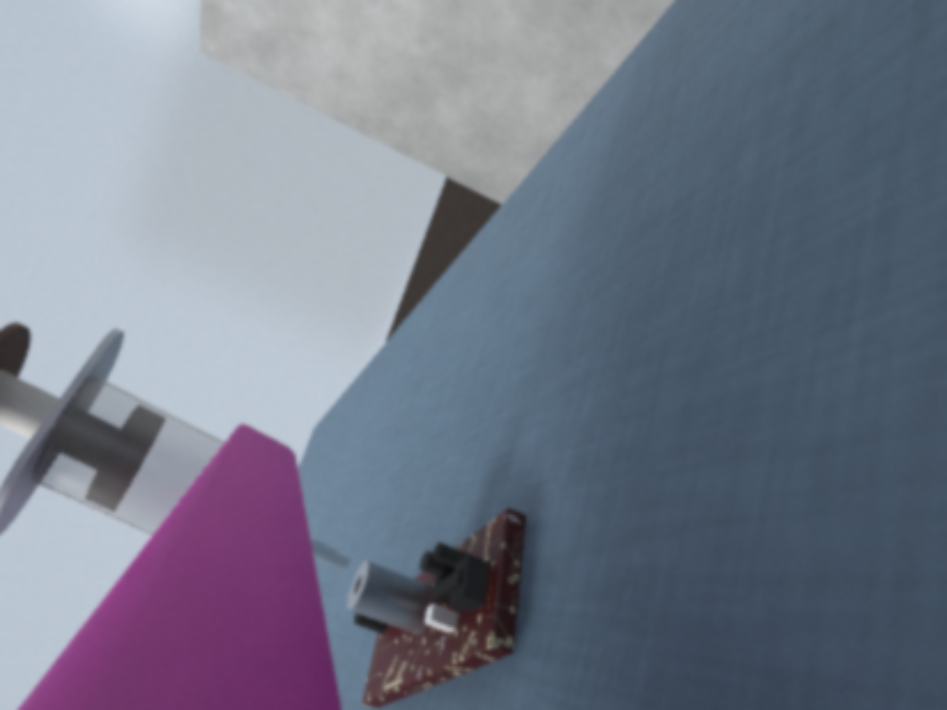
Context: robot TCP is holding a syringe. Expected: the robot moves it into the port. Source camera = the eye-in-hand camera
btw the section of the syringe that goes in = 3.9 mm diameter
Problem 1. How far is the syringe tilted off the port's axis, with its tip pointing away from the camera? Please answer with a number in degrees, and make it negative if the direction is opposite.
+6
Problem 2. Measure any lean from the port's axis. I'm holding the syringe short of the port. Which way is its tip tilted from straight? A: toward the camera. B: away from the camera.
B
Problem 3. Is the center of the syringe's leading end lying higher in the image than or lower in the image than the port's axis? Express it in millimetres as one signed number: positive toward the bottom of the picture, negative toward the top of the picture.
-3
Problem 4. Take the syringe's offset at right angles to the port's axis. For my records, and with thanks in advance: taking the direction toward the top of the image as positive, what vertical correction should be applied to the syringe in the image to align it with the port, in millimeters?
-3 mm
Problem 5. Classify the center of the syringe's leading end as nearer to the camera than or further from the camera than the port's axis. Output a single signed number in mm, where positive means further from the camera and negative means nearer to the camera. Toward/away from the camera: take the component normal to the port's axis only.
+1
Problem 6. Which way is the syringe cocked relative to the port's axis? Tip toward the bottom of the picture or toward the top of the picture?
down
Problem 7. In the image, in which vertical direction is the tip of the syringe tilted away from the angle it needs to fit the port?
Down
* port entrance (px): (357, 584)
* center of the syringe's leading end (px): (346, 564)
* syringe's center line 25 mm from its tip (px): (246, 515)
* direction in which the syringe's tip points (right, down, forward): [0.85, 0.46, 0.25]
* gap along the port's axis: 4 mm
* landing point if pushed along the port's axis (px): (362, 570)
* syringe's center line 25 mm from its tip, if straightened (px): (241, 524)
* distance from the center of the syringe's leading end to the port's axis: 3 mm
